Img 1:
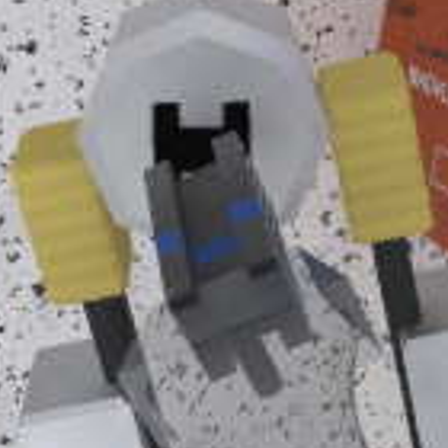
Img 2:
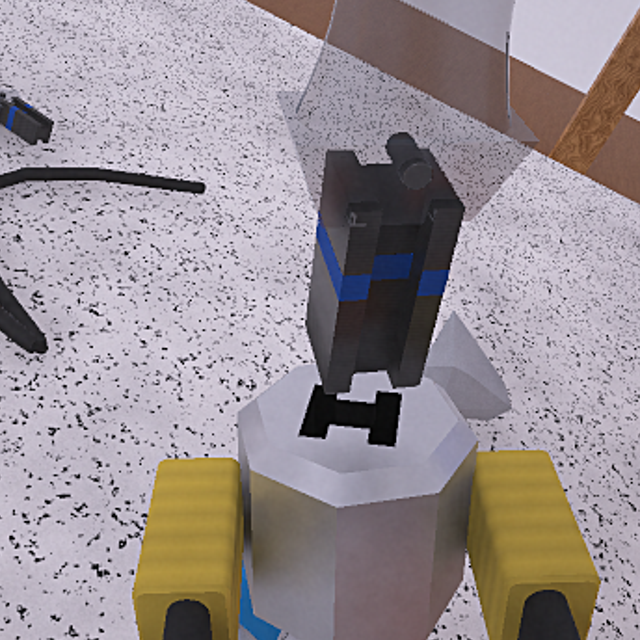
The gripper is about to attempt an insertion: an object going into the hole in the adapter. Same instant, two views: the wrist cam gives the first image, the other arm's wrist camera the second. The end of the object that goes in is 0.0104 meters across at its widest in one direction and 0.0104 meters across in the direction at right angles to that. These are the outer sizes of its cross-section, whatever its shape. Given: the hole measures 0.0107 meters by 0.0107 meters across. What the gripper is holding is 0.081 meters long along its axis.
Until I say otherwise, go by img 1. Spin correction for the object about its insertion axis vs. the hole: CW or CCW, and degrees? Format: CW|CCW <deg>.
CW 22.6

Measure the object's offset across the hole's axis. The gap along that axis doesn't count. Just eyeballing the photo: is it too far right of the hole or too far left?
It's too far right.

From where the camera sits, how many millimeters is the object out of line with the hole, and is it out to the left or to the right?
0.9 mm, to the right

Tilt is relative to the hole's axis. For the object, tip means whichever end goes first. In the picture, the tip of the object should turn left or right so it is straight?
right

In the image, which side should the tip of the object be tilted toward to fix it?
Right

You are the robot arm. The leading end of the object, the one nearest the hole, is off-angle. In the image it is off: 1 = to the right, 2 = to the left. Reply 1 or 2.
2

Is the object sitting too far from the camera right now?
Yes

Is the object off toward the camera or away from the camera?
away from the camera

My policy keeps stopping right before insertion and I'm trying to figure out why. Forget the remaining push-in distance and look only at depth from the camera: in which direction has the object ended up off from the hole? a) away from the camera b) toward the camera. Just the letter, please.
a

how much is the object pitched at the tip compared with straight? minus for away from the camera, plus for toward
+13.3°

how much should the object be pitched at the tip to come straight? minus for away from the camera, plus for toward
-13.3°

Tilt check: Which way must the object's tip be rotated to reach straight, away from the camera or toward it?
The tip must be rotated 13.3° away from the camera.
